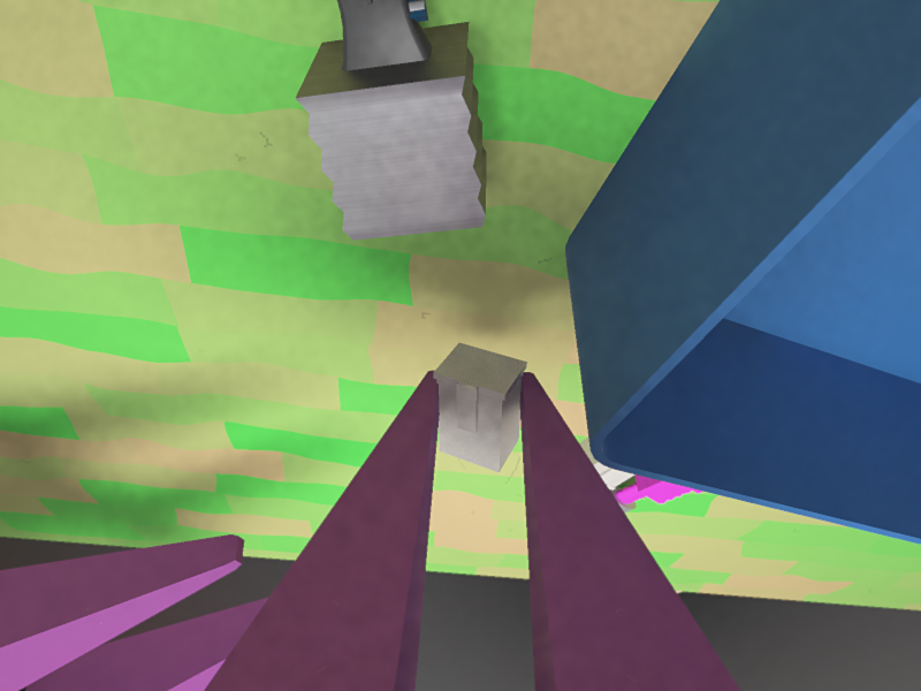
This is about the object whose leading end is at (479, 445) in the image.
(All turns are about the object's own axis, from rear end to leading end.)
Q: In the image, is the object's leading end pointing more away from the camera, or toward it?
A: Away
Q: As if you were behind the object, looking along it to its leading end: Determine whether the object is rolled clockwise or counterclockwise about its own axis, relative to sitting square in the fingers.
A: Clockwise
